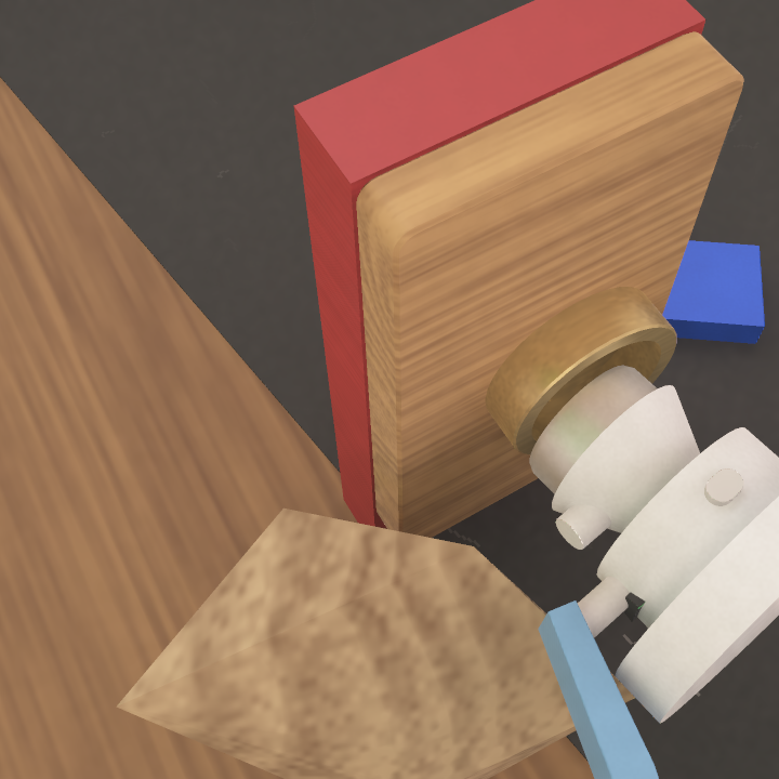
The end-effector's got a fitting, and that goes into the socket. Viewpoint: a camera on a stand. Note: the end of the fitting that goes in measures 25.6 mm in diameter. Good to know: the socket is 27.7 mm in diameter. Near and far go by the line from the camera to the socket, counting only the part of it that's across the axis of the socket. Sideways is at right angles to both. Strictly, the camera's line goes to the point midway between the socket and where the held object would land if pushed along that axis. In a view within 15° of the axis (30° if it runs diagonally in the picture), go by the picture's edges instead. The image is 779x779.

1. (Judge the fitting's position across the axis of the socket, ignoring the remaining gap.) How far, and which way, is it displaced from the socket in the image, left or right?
4.9 mm left
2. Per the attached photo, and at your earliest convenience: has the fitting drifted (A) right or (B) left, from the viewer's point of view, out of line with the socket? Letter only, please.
B
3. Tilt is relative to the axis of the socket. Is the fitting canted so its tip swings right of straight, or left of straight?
Left
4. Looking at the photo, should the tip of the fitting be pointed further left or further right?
It should be pointed further right.
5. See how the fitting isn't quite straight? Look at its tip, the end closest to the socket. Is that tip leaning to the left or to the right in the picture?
Left
